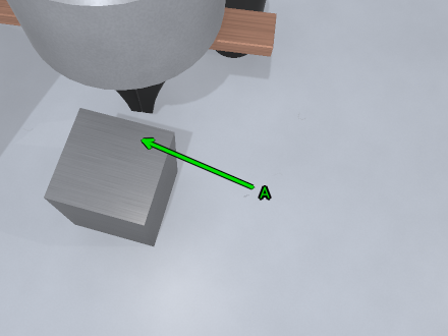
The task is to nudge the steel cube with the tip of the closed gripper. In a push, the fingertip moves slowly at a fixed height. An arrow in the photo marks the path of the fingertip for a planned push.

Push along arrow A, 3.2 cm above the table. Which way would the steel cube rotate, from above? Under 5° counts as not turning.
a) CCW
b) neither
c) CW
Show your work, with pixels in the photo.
The push goes from (252, 187) to (143, 140).
In the photo, it goes mostly left.
The center of mass is at (119, 182). Projected to the push's height, it's at (116, 175).
The push's line passes above the center of mass.
Pushing left, above the center of mass, turns it counterclockwise.
Answer: a
